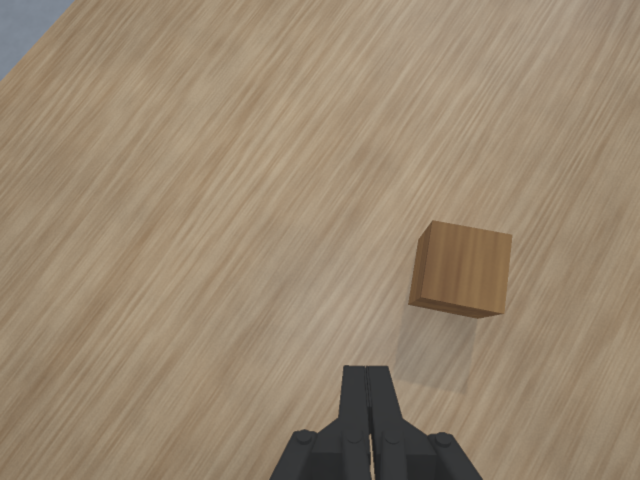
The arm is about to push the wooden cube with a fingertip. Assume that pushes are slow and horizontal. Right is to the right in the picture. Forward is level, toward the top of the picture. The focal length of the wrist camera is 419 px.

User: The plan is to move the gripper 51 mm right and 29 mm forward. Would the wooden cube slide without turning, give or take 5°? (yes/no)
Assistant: no

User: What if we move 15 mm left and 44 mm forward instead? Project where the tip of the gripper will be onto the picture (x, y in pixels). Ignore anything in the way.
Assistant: [326, 267]

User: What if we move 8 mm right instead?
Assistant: [385, 379]

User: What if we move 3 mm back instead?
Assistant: [365, 387]

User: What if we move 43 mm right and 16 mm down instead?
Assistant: [466, 376]
